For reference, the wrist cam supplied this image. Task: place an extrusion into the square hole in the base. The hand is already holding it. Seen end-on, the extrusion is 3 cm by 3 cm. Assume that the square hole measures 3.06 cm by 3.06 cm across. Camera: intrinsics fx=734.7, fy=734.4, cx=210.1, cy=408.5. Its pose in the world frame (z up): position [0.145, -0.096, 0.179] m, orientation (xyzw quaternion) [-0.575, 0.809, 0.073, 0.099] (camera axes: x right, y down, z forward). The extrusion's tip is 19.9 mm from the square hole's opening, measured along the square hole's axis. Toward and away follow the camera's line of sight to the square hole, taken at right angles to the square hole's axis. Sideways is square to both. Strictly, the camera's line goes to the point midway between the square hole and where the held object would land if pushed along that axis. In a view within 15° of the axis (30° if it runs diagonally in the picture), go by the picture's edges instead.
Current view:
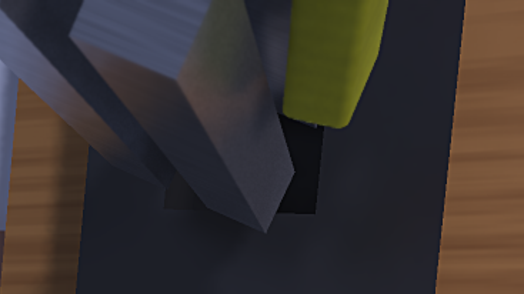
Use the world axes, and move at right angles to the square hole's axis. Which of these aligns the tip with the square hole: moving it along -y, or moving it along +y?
-y
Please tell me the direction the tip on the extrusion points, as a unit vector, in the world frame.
[0.02, 0.04, -1.00]
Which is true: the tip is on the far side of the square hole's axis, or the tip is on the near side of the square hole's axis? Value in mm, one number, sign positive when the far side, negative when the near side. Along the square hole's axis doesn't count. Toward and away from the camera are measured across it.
-4.2
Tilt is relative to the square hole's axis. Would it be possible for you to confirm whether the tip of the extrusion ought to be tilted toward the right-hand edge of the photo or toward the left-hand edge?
It ought to be tilted toward the right-hand edge.
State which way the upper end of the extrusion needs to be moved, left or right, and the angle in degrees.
Left, 2 degrees
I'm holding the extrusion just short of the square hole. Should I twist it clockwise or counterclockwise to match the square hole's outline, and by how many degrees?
Counterclockwise, 20 degrees.
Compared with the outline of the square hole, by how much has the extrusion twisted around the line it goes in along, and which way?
Clockwise, 20°.
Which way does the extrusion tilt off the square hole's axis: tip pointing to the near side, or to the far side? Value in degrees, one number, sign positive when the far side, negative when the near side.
1
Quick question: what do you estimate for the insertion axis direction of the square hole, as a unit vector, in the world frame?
[0.00, 0.00, -1.00]
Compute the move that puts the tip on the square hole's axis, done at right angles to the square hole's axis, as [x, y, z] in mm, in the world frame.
[4.4, -0.9, 0.0]
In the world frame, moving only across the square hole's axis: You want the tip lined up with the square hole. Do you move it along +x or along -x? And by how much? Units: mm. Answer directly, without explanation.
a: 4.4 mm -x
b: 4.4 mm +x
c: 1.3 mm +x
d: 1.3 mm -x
b
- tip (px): (225, 116)
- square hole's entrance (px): (245, 133)
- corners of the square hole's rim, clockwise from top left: (177, 55), (331, 53), (315, 214), (163, 209)
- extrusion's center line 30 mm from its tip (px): (182, 28)
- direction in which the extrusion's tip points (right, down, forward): [0.20, -0.01, 0.98]
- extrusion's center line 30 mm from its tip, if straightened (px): (173, 28)
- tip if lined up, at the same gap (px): (221, 91)
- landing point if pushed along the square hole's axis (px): (248, 155)
